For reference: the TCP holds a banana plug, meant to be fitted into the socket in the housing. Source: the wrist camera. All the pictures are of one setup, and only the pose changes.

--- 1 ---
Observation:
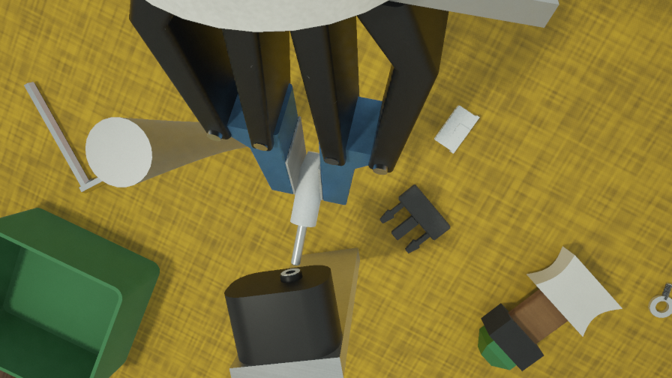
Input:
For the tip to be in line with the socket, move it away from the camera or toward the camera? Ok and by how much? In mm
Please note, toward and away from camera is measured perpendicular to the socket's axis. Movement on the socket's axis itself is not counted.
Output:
1 mm away

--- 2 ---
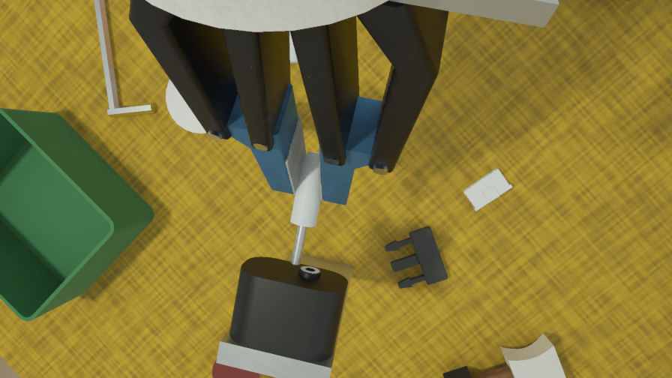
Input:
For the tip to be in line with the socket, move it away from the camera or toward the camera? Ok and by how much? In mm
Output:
1 mm toward

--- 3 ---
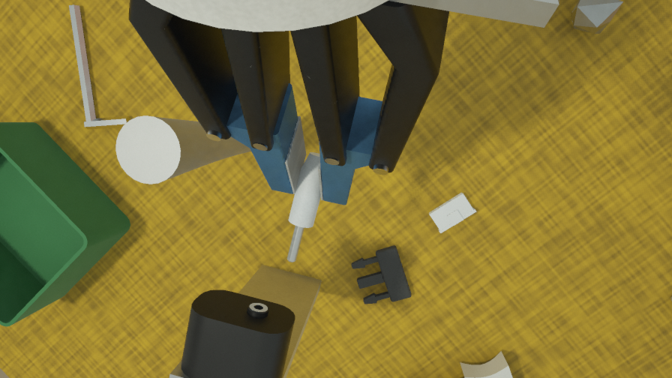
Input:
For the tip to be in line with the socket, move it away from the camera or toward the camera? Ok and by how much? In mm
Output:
2 mm away

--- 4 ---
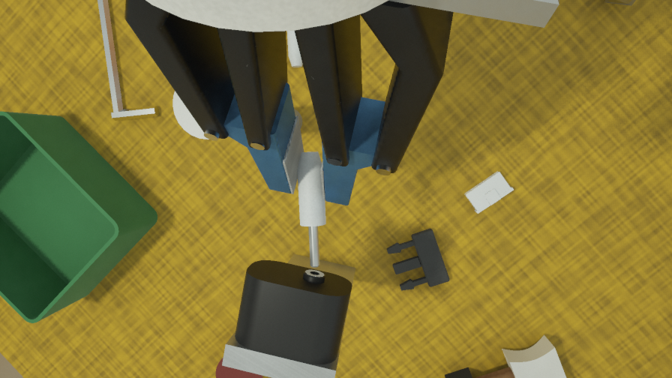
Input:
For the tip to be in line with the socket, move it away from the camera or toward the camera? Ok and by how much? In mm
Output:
3 mm away

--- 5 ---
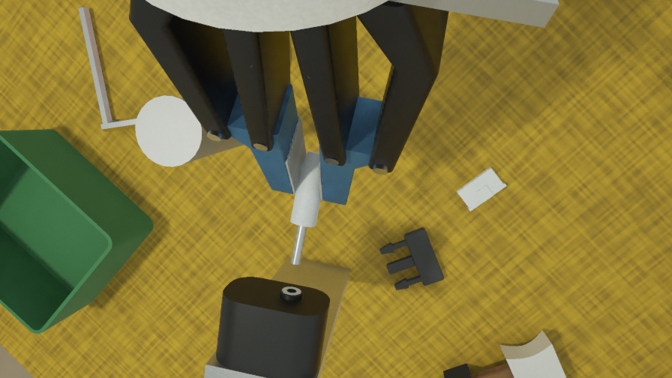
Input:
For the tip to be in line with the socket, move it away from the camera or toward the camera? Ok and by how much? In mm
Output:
0 mm

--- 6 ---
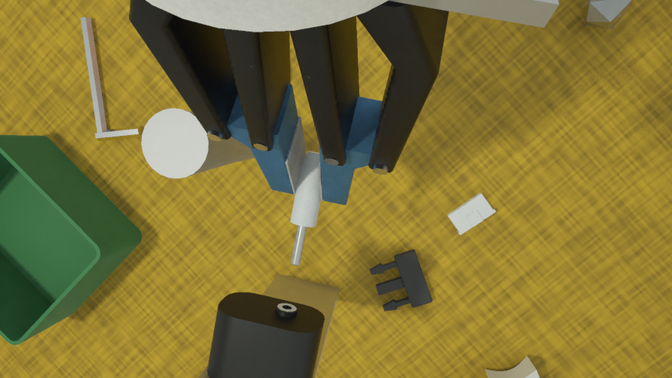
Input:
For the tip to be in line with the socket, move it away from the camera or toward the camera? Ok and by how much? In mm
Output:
0 mm

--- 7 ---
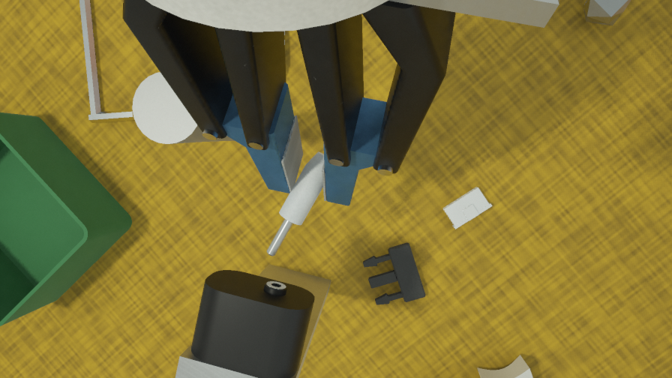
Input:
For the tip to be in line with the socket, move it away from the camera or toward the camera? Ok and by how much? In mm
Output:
5 mm toward

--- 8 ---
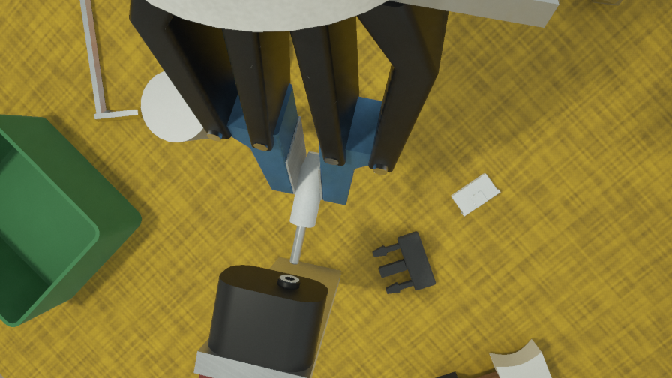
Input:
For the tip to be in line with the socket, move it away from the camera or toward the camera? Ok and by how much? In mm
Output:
4 mm toward
